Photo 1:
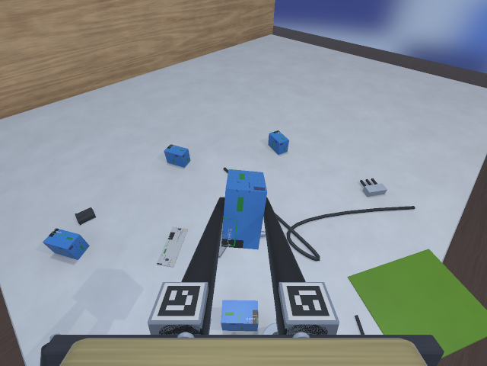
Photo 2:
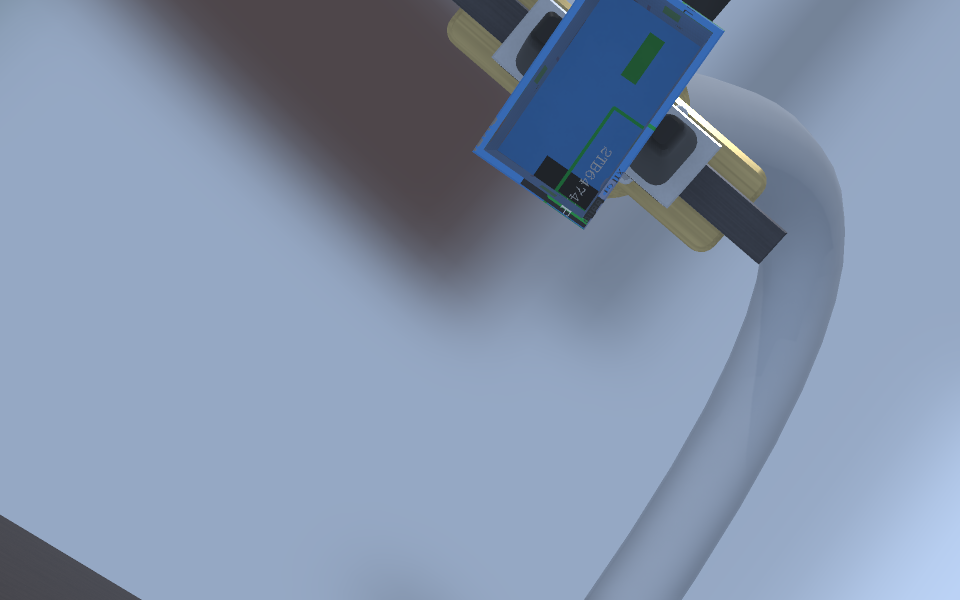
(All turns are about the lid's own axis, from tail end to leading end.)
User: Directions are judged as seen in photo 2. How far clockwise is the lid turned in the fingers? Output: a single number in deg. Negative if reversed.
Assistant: -6
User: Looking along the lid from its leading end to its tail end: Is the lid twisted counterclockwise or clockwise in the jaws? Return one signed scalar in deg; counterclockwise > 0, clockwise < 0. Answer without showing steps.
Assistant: +6
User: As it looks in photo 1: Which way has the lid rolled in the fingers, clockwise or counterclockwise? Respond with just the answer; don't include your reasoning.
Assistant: Clockwise
